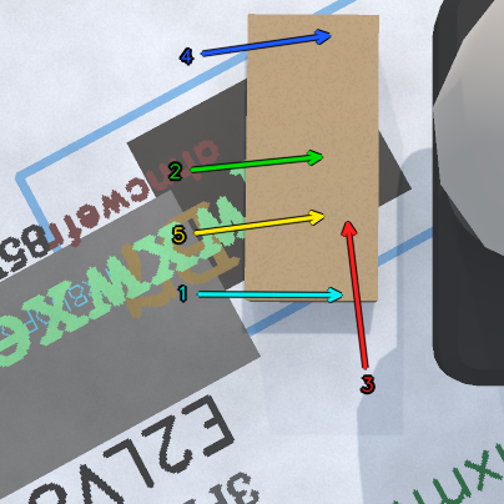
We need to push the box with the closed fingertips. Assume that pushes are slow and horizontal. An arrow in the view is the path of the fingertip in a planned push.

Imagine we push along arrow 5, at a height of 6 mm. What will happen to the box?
It slides, and turns counterclockwise by about 20° (seen from above).
